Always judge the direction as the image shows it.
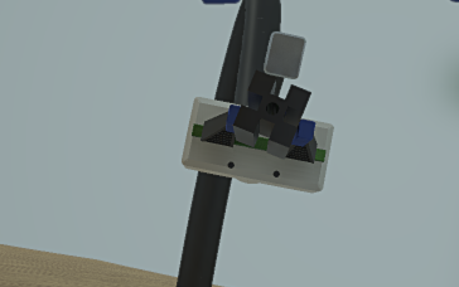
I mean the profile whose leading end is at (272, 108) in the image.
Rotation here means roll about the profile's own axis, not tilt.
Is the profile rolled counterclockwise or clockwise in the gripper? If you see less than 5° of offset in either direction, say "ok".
Clockwise
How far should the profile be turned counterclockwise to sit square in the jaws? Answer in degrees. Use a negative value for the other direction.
11
